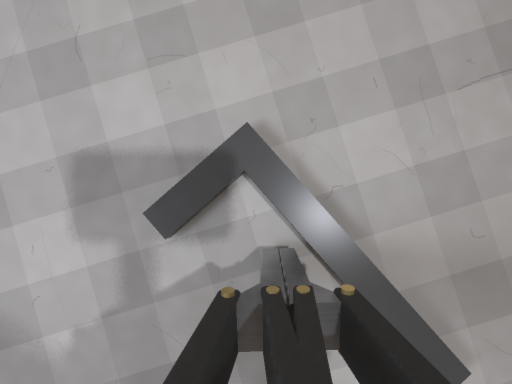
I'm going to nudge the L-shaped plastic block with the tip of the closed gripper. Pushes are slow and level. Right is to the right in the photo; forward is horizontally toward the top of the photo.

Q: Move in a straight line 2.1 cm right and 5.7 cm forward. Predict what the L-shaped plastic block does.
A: It slides, and turns clockwise by about 20° (seen from above).

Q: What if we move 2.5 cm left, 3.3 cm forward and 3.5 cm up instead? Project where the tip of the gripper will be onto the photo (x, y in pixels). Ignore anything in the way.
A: (217, 193)

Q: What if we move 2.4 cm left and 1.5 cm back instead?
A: (228, 297)

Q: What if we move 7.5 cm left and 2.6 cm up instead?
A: (92, 278)
